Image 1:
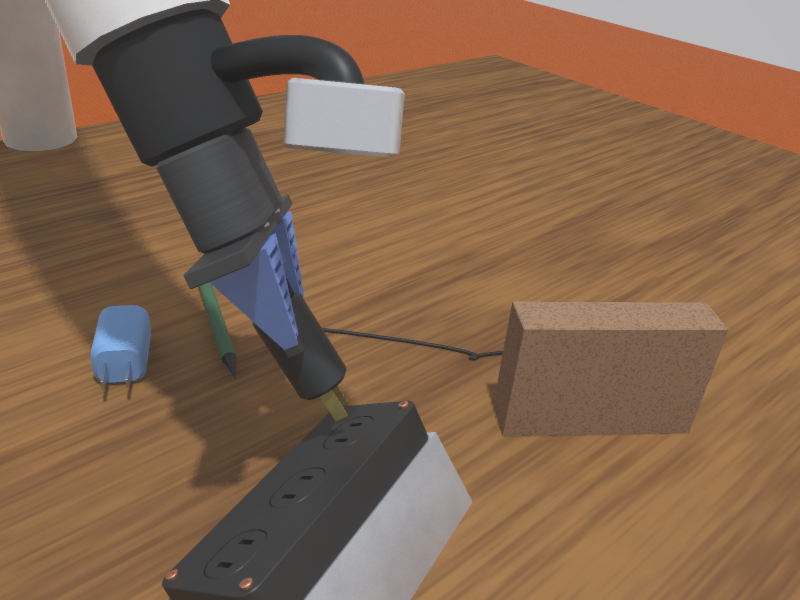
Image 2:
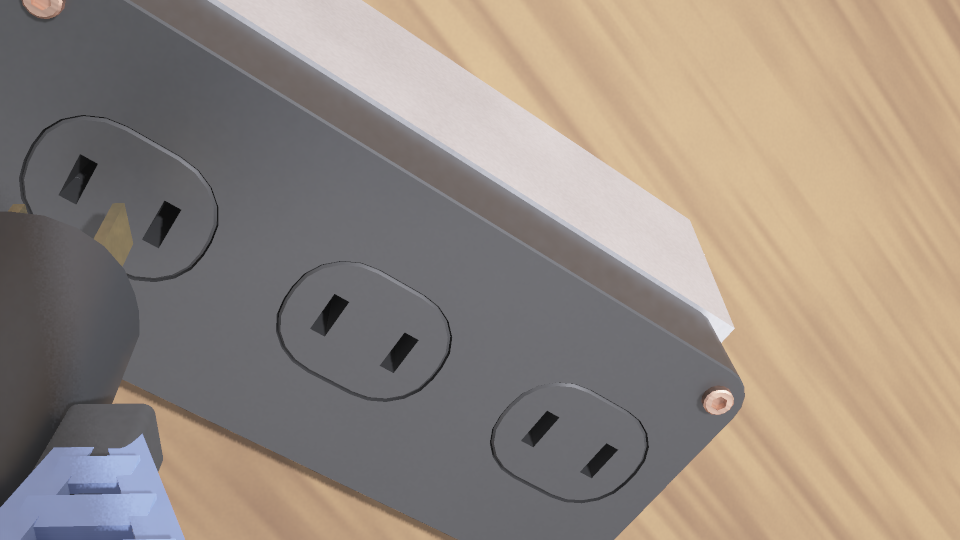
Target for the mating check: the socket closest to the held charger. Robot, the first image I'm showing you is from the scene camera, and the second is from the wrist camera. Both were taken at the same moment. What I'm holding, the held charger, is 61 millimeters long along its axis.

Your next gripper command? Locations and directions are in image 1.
Tilt the held charger's back end 6.7° right, pivoting on its tip. Turn it 33.5° clockwise, as seen from its back end. Move the held charger 1.6 mm left and 2.8 mm to the near side. Then guide it straight in.
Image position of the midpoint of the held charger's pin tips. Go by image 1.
(342, 412)
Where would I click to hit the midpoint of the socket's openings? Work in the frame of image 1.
(348, 432)
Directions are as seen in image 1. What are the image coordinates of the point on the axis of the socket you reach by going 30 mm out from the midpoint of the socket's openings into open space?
(322, 378)
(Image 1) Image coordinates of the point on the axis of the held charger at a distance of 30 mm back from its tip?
(310, 361)
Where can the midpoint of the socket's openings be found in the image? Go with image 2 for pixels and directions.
(120, 202)
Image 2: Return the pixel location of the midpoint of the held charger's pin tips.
(75, 222)
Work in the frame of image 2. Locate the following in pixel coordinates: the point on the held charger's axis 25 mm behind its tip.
(6, 339)
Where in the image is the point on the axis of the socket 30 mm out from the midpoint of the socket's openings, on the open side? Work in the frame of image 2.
(40, 306)
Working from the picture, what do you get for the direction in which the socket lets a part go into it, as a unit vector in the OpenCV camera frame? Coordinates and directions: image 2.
[-0.05, -0.46, 0.89]
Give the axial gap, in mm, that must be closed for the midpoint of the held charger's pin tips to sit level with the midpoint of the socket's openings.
9.0 mm
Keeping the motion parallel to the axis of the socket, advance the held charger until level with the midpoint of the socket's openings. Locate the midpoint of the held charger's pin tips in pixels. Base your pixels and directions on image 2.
(97, 196)
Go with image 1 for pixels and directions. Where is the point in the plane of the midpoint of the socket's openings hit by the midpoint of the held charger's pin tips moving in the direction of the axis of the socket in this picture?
(350, 428)
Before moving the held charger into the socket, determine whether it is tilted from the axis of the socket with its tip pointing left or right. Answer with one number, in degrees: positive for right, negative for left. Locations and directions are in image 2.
-0.8
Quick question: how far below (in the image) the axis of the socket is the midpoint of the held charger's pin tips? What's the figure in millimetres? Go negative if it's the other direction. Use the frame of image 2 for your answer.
-1.0
